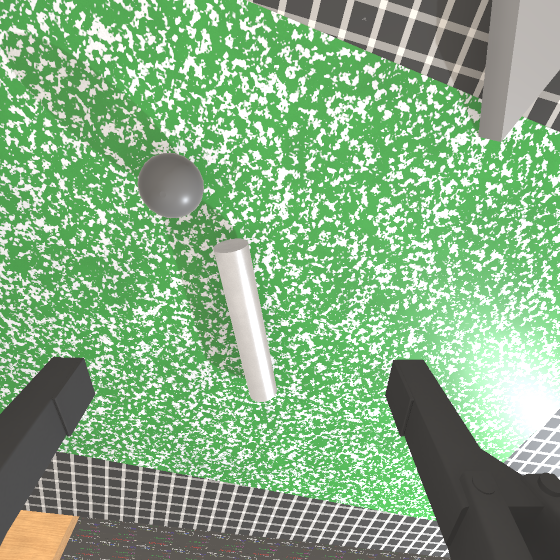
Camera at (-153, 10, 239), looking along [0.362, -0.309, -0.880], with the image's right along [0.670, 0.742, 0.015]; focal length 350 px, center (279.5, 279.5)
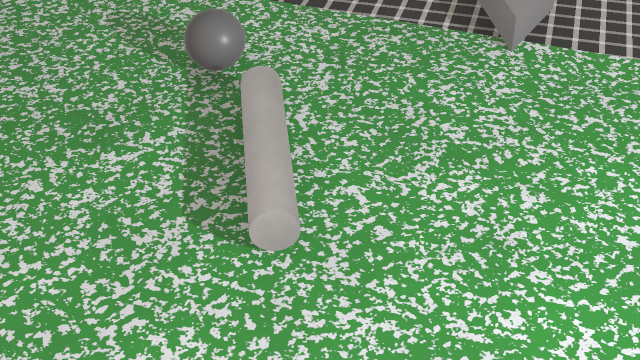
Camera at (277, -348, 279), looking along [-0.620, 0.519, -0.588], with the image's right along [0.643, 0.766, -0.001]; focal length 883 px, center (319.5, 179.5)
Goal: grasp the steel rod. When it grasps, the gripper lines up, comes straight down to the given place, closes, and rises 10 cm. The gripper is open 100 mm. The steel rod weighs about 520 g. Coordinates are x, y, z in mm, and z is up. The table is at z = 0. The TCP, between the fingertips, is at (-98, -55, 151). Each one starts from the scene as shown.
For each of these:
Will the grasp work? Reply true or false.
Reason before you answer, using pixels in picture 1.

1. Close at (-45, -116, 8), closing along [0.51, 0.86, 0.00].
Open fingertips: (189, 334) and (310, 313)
Their height above the table: 8 mm
Way in: clear.
The fingers overlap it by 16 mm from their tips.
Width at the pads: 24 mm
Once gripped, the pads press on it head-on.
Weight: about 520 g
Center of mass: (248, 327), 0 mm horizontally from the middle of where it's gripped
The pads can hold that.
Answer: true

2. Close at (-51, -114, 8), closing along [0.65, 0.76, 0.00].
Open fingertips: (183, 319) and (309, 316)
Their height above the table: 8 mm
Way in: clear.
The fingers overlap it by 16 mm from their tips.
Width at the pads: 26 mm
Once gripped, the pads press on it about 5° from head-on.
Weight: about 520 g
Center of mass: (248, 327), 7 mm horizontally from the middle of where it's gripped
The pads can hold that.
Answer: true
